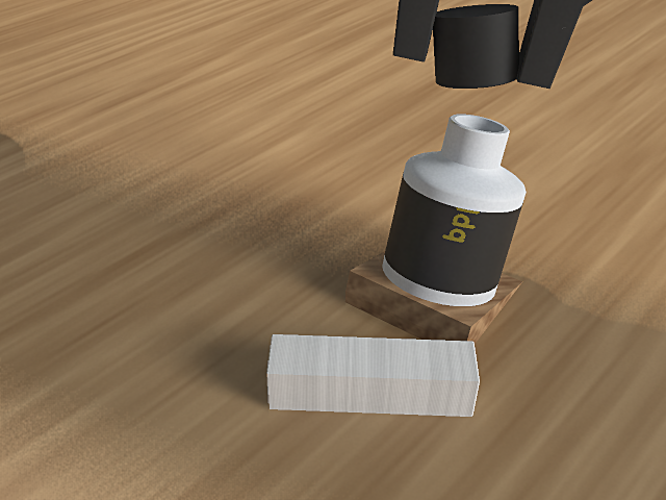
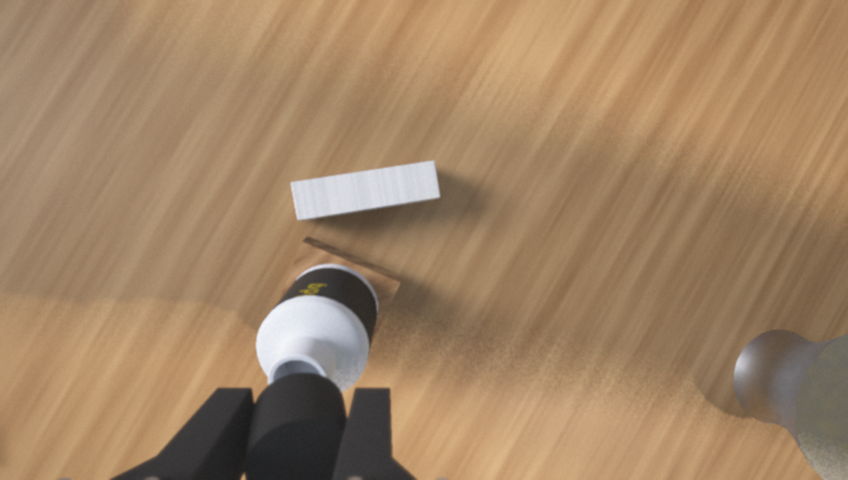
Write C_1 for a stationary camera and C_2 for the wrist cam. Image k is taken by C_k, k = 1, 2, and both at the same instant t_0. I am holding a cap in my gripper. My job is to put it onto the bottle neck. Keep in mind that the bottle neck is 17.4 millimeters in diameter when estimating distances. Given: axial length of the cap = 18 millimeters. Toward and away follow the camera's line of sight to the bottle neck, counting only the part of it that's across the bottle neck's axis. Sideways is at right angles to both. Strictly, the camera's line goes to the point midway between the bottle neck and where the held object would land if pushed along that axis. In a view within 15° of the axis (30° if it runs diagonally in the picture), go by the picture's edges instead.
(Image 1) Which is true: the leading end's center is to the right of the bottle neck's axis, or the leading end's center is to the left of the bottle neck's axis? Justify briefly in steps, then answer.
Leading end at (477, 79), bottle neck at (479, 123)
Gap along the axis ≈ 11.9 mm
Pushed straight on, it lands at (466, 120)
Its miss has a component of 13.5 px left
Scale that way ≈ 3.56 px/mm
Offset = 13.5 / 3.56 = 3.8 mm
Final answer: left

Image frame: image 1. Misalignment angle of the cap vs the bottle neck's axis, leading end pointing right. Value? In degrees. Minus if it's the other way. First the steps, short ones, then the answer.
Leading end at (477, 79)
10 mm back along its center line: (475, 42)
If it were straight, that would be at (486, 43)
The difference has a component of 10.3 px left
At about 3.71 px/mm, that's 10.3 / 3.71 = 2.8 mm
Its tail end leans asin(2.8 / 10) = 16° that way, so its leading end points right
Final answer: 16

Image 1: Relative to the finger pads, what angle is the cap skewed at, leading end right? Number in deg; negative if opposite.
16
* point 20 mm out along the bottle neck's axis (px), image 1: (498, 53)
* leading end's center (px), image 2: (299, 410)
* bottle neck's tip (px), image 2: (297, 381)
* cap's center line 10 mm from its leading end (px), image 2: (300, 437)
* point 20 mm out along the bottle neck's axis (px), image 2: (274, 431)
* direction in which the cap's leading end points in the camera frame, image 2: [-0.28, -0.27, 0.92]
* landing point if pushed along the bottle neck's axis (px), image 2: (311, 383)

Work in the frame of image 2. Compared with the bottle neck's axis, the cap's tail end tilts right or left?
right
